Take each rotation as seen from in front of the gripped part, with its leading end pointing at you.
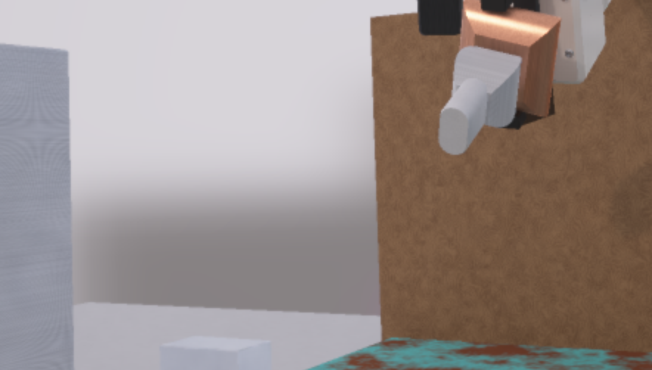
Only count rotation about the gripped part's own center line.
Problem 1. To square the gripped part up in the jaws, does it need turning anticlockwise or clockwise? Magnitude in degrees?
Anticlockwise, 12 deg
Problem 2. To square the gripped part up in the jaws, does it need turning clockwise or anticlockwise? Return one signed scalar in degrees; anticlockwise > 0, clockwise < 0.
12
